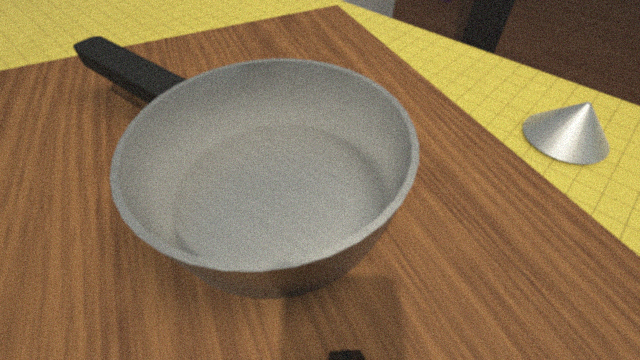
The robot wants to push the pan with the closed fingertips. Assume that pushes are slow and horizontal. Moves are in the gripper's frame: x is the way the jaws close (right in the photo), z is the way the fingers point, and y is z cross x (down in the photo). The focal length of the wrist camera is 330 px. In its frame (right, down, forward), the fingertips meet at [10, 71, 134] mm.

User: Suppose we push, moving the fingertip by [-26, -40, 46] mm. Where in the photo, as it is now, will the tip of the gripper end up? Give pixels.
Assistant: [285, 229]

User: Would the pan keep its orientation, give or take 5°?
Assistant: Yes

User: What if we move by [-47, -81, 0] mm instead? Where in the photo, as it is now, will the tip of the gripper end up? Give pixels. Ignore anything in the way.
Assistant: [213, 158]
